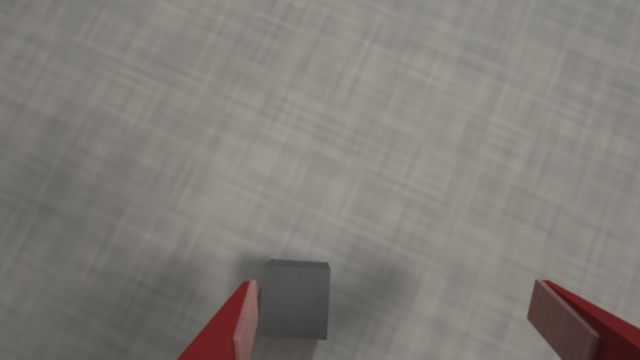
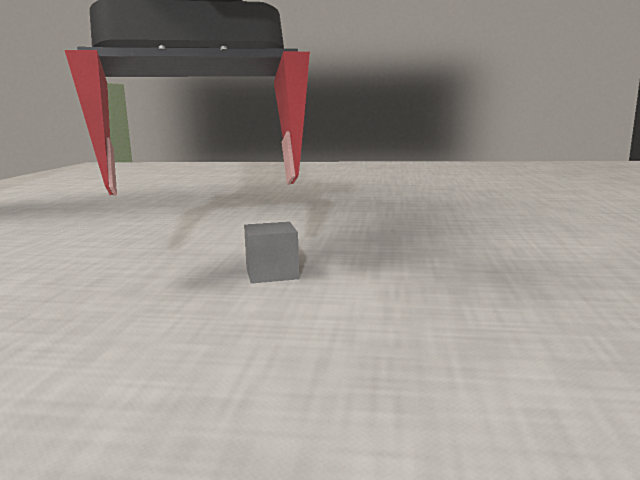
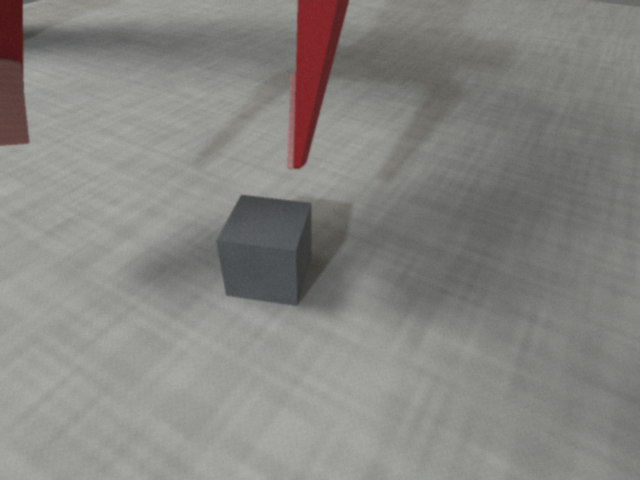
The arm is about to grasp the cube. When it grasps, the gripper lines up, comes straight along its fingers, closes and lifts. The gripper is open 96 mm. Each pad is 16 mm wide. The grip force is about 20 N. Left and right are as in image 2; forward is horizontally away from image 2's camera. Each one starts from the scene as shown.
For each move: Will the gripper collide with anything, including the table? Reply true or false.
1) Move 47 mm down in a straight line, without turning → true
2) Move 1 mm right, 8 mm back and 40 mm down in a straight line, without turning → true
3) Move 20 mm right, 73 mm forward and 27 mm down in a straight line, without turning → false
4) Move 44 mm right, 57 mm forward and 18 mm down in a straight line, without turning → false
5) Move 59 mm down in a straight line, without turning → true
